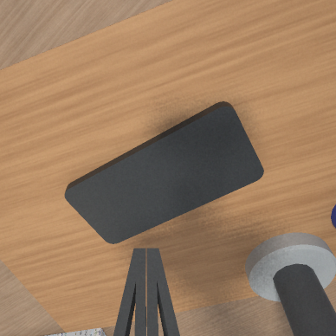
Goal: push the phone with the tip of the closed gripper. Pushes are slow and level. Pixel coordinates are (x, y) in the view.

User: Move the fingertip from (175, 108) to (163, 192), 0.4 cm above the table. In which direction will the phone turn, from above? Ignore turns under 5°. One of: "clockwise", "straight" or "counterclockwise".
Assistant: clockwise
